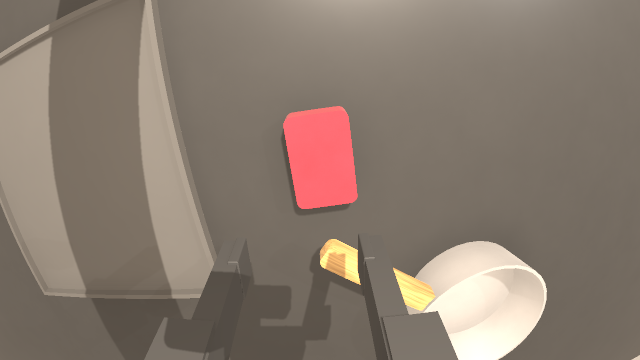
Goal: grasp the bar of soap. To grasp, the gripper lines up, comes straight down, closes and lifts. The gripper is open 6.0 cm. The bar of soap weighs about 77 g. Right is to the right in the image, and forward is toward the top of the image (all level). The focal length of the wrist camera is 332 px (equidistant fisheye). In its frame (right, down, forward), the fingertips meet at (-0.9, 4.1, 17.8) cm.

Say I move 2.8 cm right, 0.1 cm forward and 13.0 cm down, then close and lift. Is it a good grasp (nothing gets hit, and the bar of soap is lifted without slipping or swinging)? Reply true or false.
false

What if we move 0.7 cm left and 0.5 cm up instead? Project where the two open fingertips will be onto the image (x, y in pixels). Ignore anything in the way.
(234, 260) and (345, 257)

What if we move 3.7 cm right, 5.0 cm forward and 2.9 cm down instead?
(315, 152) and (417, 148)
